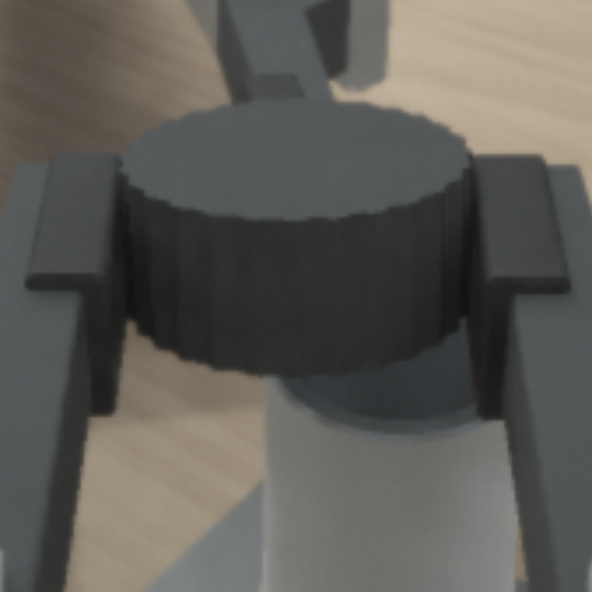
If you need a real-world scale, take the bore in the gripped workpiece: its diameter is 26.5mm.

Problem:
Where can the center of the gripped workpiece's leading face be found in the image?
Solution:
(297, 299)
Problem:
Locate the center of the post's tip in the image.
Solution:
(396, 345)
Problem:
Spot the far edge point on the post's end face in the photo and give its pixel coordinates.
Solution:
(395, 267)
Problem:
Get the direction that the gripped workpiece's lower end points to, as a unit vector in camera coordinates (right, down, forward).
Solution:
[0.04, 0.95, 0.32]
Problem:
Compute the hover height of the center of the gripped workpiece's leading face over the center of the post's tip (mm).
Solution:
6 mm
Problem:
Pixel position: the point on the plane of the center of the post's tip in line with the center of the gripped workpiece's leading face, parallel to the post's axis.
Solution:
(297, 346)
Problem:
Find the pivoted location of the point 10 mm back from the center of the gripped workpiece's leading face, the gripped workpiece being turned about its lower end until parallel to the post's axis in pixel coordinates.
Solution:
(297, 213)
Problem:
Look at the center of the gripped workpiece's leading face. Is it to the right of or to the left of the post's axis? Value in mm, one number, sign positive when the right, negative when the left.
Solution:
-10
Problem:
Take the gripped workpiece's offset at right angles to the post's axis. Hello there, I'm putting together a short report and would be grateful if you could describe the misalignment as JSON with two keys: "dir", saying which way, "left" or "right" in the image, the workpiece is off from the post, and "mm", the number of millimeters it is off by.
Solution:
{"dir": "left", "mm": 10}
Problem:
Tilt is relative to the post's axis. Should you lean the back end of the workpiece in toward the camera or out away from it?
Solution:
toward
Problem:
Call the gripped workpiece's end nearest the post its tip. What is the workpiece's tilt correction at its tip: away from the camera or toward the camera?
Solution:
The tip needs 14° away from the camera.
